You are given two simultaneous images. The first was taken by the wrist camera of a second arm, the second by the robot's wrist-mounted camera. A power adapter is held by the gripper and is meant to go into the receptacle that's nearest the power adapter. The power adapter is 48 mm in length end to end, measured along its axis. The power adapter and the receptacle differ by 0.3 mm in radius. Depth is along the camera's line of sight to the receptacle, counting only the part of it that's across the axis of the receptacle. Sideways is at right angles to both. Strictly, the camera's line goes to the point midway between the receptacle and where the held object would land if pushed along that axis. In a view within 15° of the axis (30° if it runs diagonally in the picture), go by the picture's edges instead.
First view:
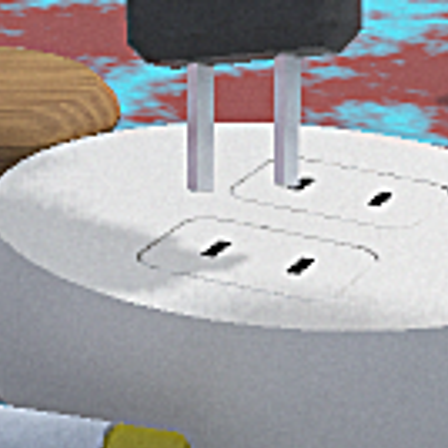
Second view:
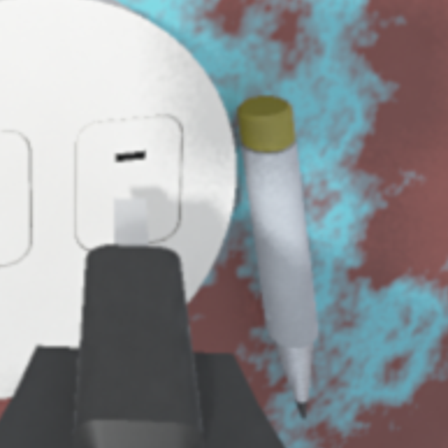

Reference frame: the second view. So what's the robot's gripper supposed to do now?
Swing the power adapter's rear end 20° right and 4° towards the camera, pivoting on its leading end. Shift the power adapter 4 mm right and 3 mm towards the camera. Then slide it straight in.
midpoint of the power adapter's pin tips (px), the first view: x=243, y=189
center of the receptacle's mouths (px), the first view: x=258, y=257
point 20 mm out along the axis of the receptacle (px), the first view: x=275, y=107
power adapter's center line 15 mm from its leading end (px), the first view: x=243, y=71
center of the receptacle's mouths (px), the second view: x=130, y=183
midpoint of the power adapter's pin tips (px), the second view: x=128, y=224
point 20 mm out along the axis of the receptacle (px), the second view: x=163, y=238
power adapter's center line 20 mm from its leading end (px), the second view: x=130, y=315
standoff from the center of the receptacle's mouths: 8 mm
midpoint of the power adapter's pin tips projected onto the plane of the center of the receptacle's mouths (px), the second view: x=117, y=203
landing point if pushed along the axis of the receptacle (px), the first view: x=237, y=245
